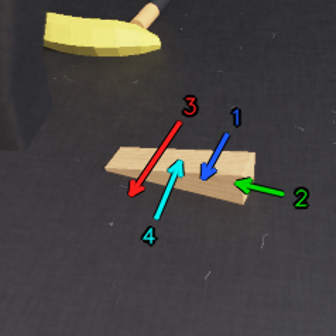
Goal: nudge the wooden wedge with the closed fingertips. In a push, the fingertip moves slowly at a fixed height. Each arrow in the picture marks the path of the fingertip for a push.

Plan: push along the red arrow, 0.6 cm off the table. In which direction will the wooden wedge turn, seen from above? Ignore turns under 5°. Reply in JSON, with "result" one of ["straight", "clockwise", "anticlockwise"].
{"result": "anticlockwise"}

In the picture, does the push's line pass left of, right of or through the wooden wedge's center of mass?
Left of it

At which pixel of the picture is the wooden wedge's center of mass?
(196, 170)

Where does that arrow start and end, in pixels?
From (179, 122) to (131, 194)
